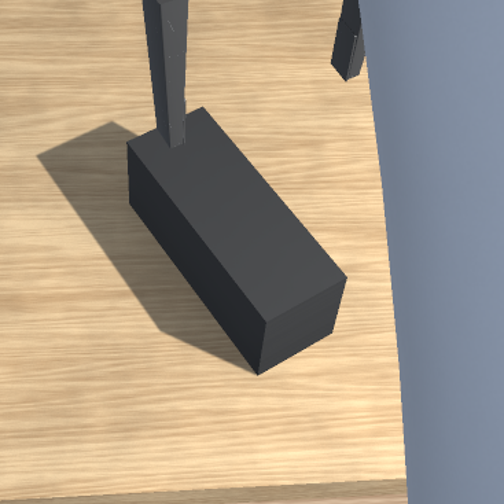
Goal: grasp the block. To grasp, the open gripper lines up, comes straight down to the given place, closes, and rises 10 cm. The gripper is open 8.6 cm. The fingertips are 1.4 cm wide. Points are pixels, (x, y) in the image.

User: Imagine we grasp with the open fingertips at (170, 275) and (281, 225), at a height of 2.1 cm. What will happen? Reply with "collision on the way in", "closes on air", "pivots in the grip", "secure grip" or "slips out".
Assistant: secure grip
